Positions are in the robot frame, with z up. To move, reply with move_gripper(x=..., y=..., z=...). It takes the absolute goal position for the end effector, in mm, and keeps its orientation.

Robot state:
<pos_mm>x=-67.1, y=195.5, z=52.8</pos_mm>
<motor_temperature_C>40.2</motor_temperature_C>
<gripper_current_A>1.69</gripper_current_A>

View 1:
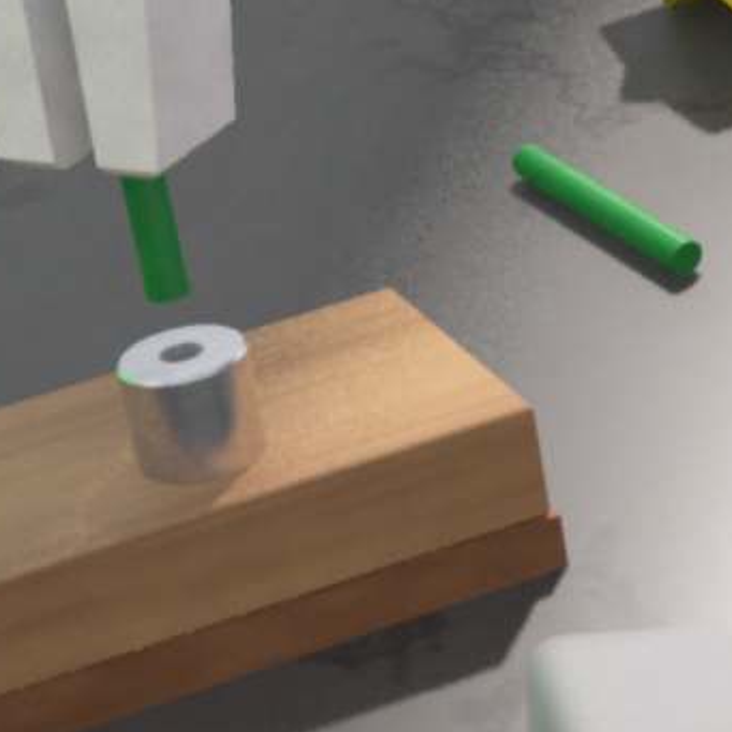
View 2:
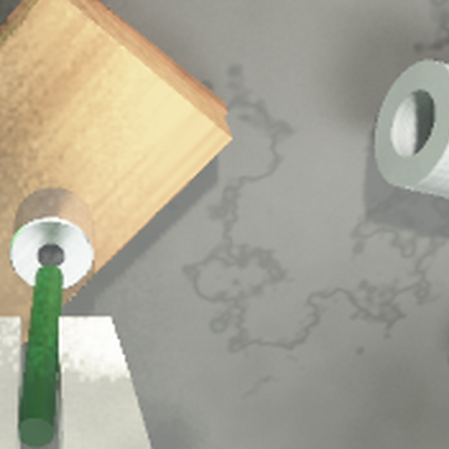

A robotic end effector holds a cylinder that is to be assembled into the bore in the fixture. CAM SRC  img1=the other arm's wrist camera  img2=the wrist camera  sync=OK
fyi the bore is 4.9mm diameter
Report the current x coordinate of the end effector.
-67.1
